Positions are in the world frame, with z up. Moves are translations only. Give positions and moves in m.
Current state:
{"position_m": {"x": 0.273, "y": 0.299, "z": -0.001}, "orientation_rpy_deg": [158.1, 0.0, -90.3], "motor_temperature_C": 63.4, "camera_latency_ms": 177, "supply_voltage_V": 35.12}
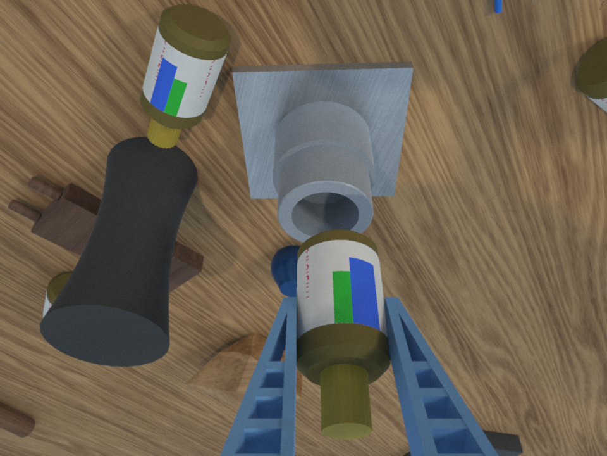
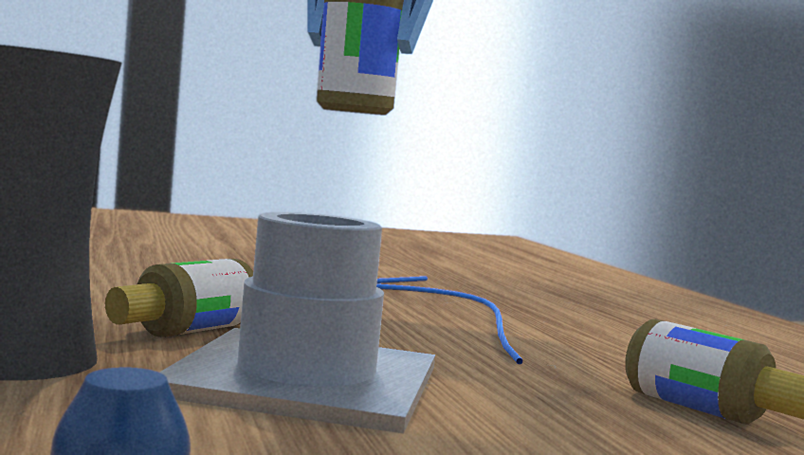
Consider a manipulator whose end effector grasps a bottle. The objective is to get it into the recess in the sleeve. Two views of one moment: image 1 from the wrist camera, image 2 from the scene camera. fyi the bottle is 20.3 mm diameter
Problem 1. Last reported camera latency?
177 ms
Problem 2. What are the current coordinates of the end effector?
{"x": 0.273, "y": 0.299, "z": -0.001}
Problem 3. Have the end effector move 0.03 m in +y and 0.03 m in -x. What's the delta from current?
{"x": -0.030, "y": 0.030, "z": 0.000}
